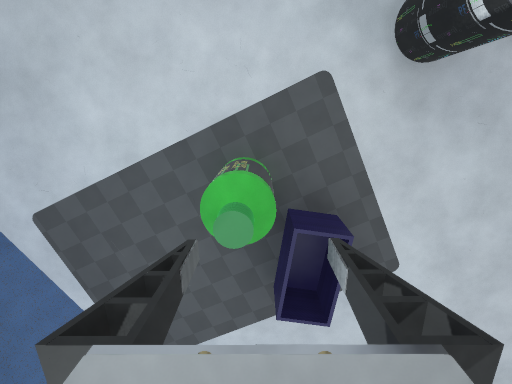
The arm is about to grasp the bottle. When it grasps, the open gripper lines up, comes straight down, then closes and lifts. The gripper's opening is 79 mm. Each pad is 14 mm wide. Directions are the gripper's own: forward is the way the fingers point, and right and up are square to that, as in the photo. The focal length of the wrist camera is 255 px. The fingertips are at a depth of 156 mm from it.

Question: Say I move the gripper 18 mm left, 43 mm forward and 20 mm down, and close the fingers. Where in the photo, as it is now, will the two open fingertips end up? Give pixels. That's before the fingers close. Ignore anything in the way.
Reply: (191, 246) and (290, 245)

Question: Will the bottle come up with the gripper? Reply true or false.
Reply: false

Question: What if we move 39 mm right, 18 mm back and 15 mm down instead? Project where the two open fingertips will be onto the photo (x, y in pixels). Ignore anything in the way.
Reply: (263, 288) and (405, 287)

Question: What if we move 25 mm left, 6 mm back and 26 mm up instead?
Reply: (147, 213) and (287, 211)
